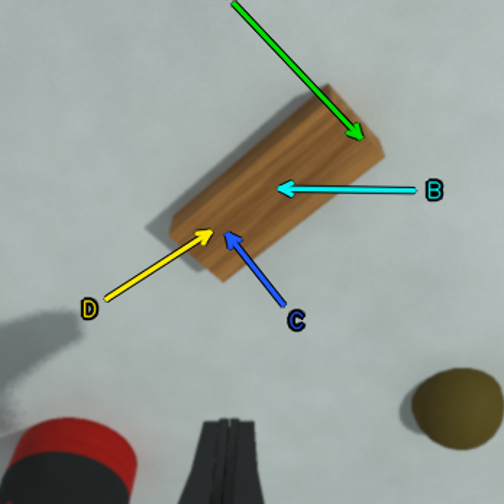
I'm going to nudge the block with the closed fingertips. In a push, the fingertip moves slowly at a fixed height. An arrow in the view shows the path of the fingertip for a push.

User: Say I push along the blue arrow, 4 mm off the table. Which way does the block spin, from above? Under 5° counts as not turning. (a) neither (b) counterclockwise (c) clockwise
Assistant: c
